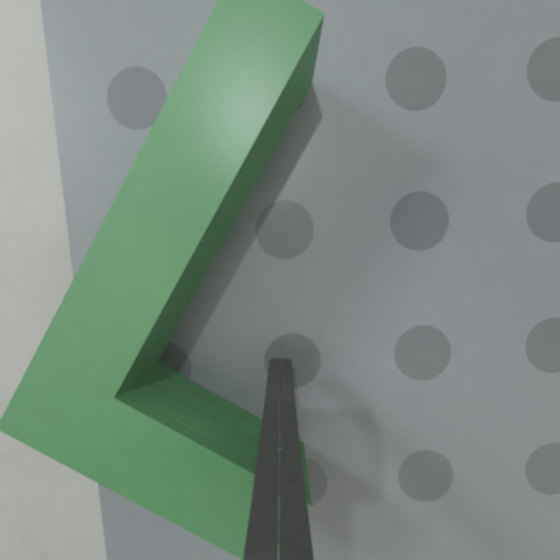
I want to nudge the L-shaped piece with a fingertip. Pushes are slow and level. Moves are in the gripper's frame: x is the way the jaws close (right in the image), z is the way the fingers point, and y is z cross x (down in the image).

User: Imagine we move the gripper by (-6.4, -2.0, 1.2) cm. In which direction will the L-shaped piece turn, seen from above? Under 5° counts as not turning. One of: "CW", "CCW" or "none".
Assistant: CW

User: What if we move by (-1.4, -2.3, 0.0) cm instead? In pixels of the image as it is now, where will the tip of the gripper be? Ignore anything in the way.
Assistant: (241, 318)
